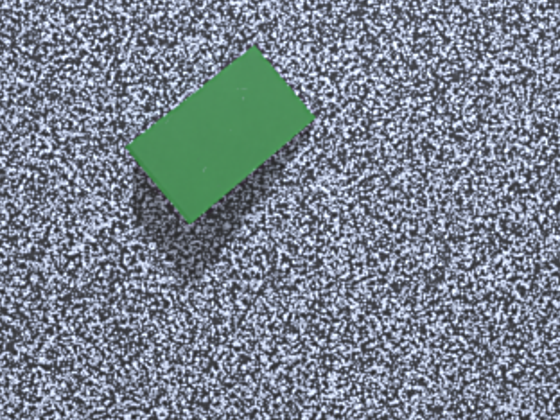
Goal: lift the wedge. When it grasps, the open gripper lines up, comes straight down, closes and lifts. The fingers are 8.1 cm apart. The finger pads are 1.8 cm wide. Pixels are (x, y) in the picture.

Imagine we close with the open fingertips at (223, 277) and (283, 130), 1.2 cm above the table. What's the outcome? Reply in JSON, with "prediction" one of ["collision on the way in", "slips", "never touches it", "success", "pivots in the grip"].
{"prediction": "slips"}
